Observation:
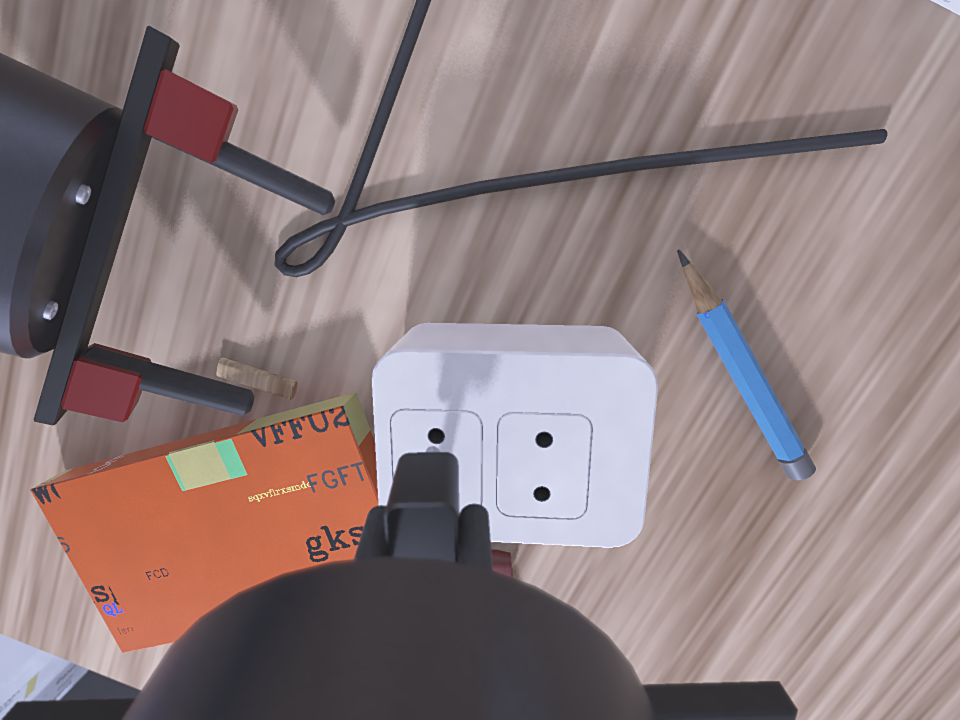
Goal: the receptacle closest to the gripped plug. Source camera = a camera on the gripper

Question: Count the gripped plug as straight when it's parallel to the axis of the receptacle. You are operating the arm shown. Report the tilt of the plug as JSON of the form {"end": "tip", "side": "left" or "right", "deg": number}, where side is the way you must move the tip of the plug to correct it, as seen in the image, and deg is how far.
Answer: {"end": "tip", "side": "right", "deg": 6}

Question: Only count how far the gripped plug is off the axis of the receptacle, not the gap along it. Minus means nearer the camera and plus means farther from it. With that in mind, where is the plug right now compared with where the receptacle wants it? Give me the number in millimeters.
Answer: +1.8 mm

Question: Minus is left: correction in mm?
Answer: -0.7 mm

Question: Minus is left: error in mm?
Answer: 0.7 mm

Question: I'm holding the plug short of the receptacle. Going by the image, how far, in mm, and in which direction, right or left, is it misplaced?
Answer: 0.7 mm, right
